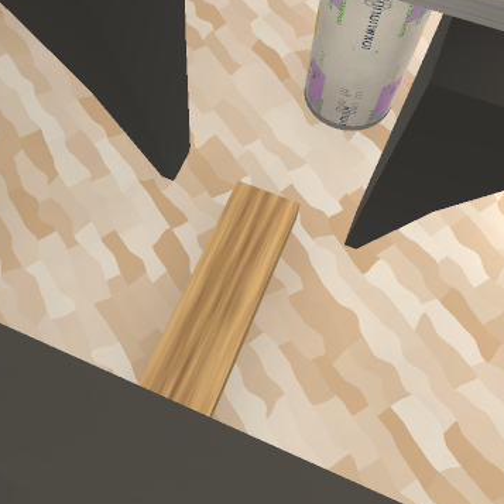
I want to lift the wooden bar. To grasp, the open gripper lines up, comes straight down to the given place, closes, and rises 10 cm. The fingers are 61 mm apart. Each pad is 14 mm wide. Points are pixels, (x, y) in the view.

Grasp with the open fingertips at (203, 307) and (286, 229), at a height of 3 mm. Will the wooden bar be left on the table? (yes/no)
yes
